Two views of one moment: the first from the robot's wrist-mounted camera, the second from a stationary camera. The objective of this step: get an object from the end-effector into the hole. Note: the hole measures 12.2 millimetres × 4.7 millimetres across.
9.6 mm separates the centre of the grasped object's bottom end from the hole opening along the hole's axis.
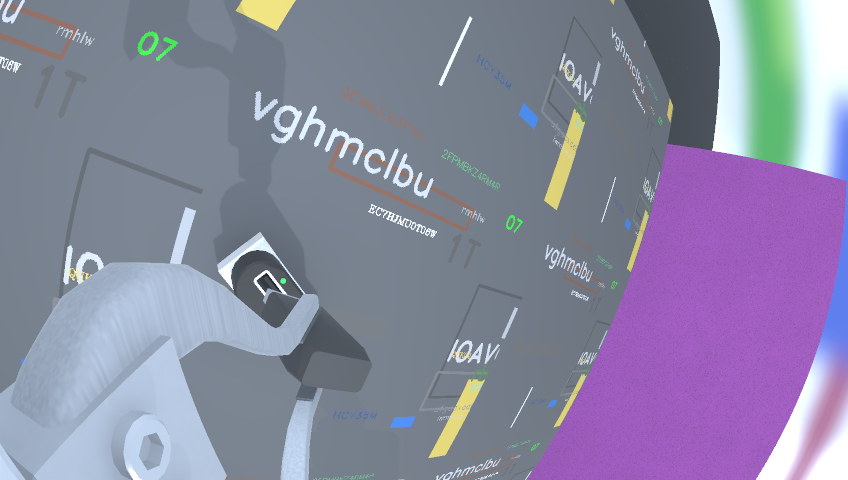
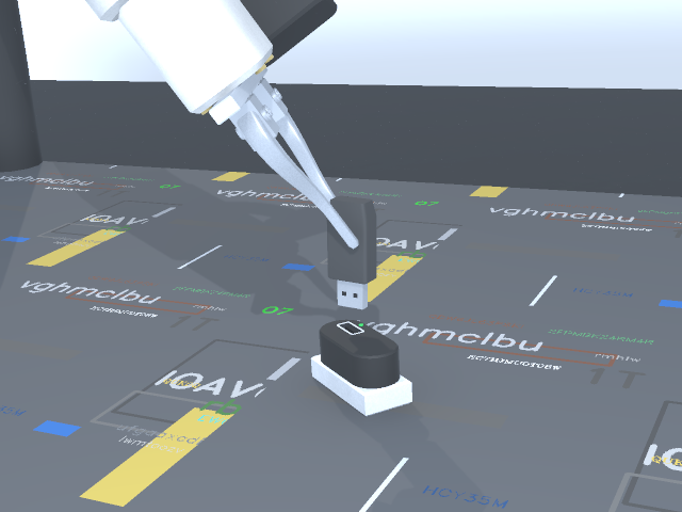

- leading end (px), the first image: (281, 299)
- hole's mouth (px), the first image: (271, 289)
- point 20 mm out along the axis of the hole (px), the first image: (284, 314)
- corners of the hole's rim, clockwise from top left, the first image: (255, 280), (266, 272), (286, 297), (276, 306)
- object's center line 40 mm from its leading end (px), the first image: (329, 362)
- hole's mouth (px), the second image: (350, 328)
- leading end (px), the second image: (352, 306)
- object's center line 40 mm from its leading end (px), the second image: (351, 211)
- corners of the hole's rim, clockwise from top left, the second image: (338, 325), (348, 322), (362, 331), (352, 334)
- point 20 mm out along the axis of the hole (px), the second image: (347, 282)
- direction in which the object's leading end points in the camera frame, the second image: [0.02, 0.96, 0.28]
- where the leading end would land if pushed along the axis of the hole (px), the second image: (354, 328)
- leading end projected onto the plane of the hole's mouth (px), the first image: (275, 288)
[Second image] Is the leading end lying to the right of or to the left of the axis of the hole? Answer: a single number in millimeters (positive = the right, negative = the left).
1.5
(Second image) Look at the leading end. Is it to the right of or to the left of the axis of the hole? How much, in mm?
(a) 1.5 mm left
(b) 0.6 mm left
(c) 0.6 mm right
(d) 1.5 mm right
d
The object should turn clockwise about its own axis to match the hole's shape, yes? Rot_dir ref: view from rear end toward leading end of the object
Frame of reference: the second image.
yes
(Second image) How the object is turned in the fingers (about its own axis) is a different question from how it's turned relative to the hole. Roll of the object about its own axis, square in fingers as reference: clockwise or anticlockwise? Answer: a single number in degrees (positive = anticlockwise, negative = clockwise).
-29
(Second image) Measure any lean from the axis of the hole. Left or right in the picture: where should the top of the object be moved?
Left
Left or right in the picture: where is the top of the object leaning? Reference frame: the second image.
Right
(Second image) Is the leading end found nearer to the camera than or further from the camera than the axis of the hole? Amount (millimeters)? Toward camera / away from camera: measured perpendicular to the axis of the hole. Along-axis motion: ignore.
0.0 mm
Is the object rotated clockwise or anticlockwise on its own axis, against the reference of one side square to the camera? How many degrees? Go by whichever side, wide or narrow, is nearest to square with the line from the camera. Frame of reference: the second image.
clockwise, 30°
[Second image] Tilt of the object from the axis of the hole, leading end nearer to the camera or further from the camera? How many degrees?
nearer, 1°
